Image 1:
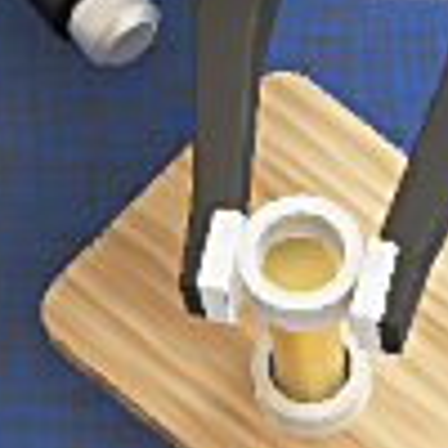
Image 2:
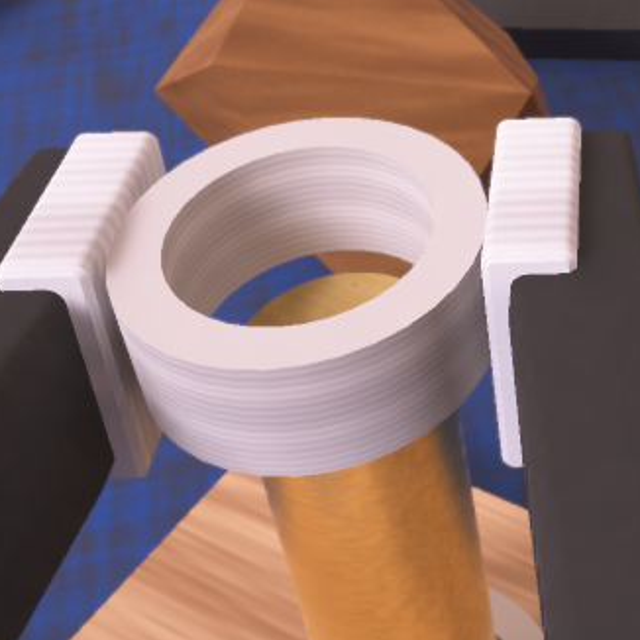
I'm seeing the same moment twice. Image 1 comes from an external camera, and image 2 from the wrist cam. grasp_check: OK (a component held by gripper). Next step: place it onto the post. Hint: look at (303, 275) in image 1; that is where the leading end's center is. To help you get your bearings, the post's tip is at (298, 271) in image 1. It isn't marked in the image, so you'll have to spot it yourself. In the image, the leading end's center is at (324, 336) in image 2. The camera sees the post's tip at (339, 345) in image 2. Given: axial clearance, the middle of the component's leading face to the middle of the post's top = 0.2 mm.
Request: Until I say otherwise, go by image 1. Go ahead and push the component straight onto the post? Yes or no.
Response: No. Shift the component 1.1 mm further from the camera. Then guide it straight on.
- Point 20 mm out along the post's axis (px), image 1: (293, 225)
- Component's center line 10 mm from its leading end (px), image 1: (300, 252)
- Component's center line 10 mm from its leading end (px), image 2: (300, 231)
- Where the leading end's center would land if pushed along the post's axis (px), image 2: (325, 337)
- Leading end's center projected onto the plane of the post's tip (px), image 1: (303, 275)
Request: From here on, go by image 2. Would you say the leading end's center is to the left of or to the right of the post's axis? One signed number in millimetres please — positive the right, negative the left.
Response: -0.8
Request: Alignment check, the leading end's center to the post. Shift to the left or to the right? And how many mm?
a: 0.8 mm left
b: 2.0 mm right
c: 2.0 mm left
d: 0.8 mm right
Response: d
